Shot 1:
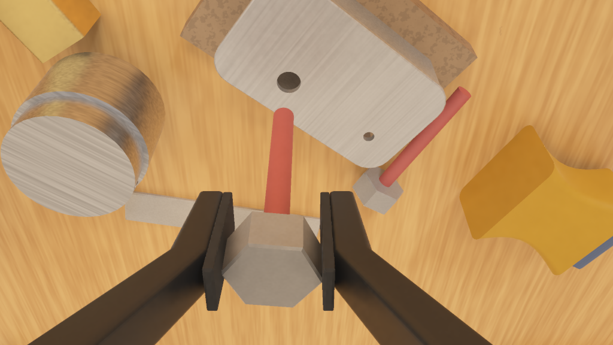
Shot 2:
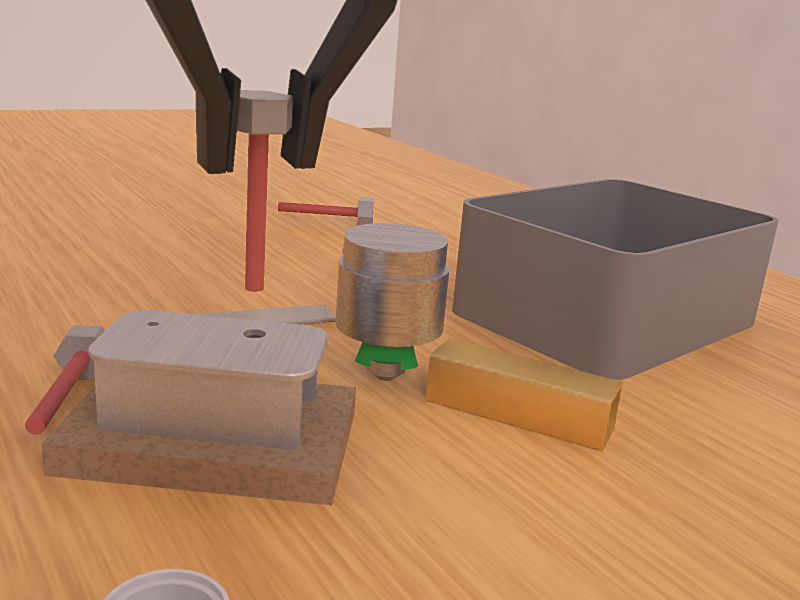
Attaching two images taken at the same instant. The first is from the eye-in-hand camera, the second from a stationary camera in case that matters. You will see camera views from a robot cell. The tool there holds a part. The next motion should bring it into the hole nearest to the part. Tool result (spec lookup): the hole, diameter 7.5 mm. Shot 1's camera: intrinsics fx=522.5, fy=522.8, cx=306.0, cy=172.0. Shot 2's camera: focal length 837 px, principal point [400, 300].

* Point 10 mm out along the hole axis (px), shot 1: [287, 99]
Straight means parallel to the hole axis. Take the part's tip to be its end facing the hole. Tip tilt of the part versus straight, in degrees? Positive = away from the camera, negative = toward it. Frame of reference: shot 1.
+2°
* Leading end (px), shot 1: [283, 116]
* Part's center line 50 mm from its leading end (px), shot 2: [258, 133]
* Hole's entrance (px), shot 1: [288, 82]
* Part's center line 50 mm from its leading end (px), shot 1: [275, 238]
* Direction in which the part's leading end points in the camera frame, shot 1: [0.00, -0.61, 0.79]
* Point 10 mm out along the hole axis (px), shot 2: [255, 304]
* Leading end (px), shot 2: [254, 288]
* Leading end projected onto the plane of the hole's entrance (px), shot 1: [285, 91]
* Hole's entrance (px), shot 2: [254, 333]
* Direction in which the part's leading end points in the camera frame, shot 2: [-0.09, 0.93, 0.36]
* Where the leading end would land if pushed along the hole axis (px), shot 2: [253, 329]
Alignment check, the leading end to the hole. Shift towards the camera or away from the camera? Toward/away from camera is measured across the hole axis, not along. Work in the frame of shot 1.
Towards
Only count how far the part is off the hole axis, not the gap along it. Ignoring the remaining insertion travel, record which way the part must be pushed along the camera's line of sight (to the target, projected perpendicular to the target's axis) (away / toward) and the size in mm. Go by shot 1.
Toward, 3.1 mm
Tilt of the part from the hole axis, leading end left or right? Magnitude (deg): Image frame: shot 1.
0°
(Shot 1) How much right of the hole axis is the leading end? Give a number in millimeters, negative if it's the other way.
-0.9
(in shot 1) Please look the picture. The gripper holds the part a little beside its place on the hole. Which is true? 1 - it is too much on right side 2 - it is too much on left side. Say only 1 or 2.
2
